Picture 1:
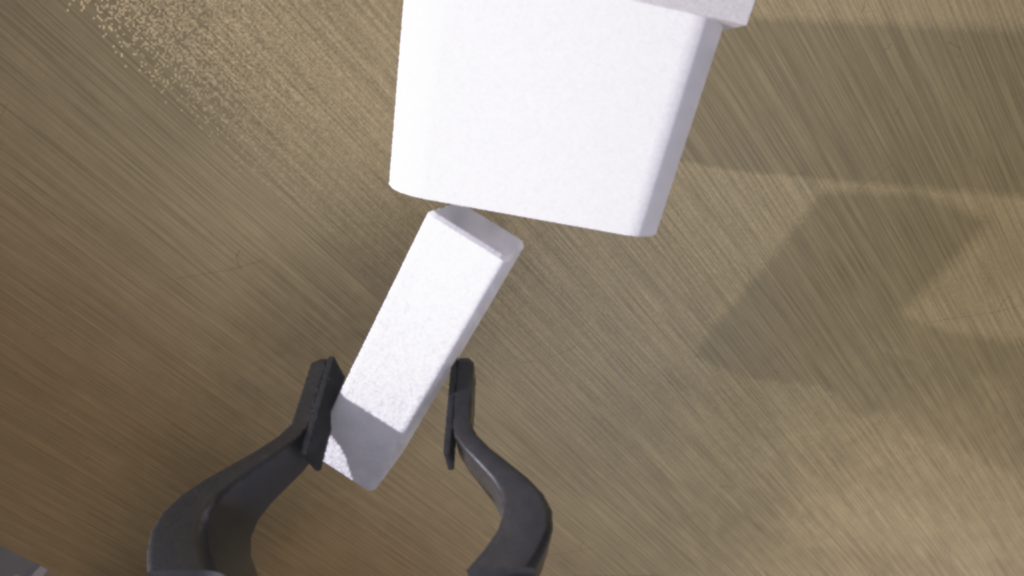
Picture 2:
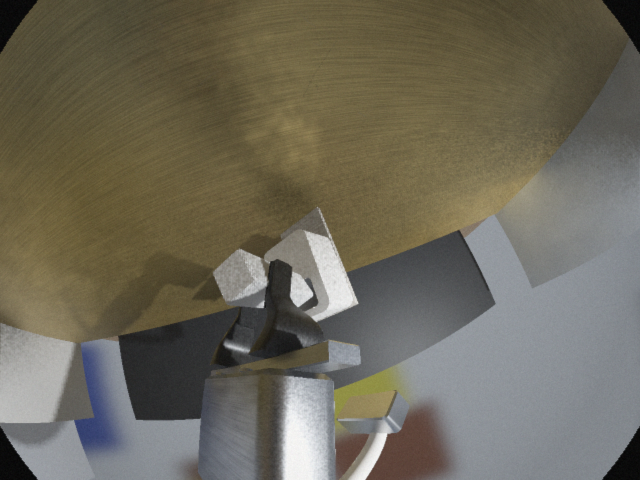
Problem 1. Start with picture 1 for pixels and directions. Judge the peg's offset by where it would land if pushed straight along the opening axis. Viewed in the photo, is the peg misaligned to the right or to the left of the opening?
Left
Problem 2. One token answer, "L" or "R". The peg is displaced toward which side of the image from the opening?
L
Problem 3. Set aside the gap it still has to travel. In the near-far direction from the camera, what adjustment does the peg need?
Move it nearer the camera.
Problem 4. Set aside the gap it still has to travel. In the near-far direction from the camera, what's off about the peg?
It's too far from the camera.
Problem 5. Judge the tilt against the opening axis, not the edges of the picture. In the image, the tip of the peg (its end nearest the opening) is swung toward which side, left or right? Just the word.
right
